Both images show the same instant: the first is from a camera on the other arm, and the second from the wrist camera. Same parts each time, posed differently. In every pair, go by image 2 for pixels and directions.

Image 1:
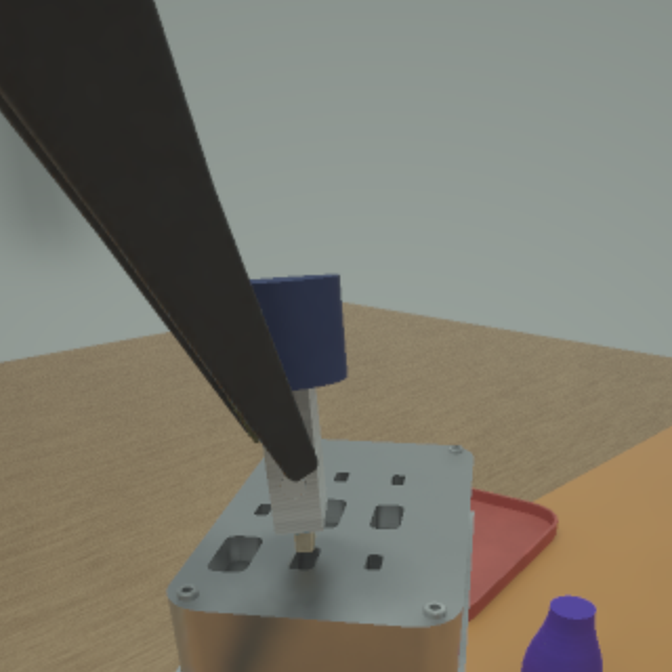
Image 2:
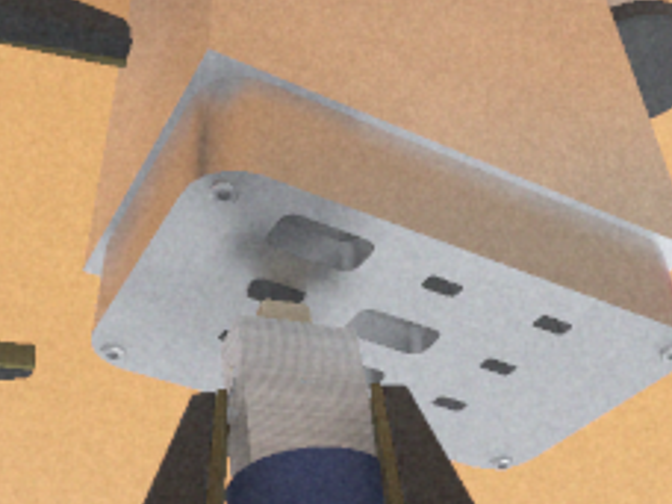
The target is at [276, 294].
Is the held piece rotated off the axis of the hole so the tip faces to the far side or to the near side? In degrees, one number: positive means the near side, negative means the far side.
-1.8
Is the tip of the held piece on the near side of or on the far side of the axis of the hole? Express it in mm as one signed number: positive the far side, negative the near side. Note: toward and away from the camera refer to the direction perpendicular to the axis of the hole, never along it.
1
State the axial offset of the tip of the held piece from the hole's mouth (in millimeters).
2 mm

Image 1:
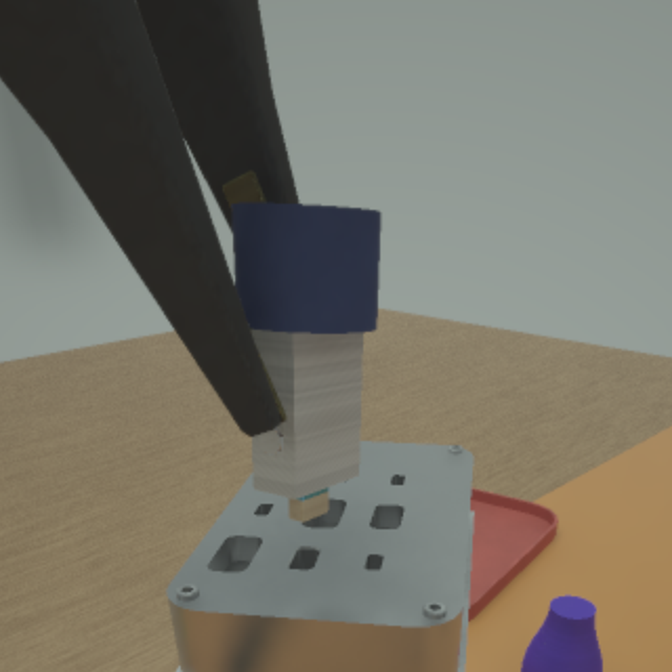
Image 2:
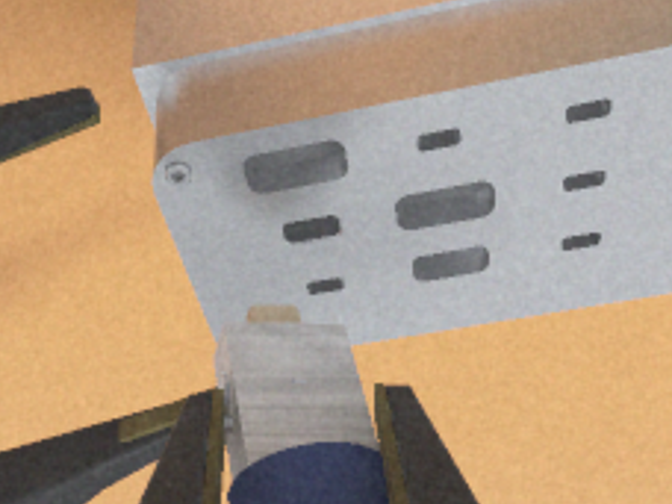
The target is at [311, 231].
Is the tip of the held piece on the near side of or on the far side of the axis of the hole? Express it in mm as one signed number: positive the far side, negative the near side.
5
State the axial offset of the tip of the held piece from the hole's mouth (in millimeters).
14 mm
